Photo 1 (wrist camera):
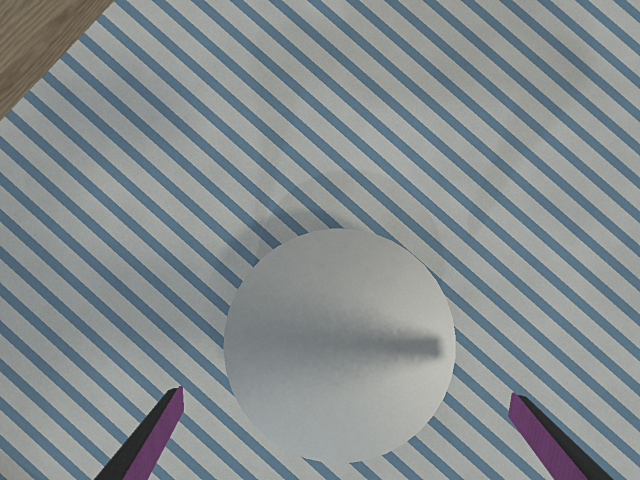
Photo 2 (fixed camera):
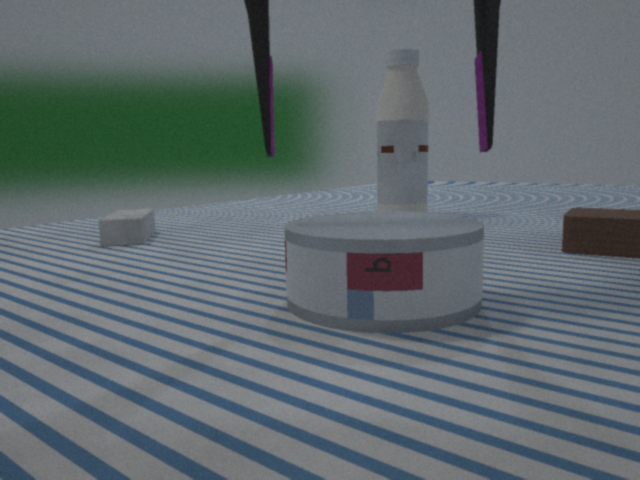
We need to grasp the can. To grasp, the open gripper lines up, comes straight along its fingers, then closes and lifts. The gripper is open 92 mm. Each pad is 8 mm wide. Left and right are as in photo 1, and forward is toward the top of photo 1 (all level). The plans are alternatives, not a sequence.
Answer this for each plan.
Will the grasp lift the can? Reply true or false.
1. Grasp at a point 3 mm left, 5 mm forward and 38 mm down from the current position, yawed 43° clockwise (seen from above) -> true
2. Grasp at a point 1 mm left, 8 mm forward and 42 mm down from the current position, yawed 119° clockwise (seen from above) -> true
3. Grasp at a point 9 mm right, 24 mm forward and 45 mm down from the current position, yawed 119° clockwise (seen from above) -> false
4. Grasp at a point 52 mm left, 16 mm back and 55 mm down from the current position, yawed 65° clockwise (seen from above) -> false
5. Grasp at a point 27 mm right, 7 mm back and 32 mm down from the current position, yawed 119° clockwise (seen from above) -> false
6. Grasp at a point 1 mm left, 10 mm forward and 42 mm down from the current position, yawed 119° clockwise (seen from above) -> true
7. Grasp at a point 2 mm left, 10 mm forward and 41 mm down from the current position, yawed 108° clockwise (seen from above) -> true
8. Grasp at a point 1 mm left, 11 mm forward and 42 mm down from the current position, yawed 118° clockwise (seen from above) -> true
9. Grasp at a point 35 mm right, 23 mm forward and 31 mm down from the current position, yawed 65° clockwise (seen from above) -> false
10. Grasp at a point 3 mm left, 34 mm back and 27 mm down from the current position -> false
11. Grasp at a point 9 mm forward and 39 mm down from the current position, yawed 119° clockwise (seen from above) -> true
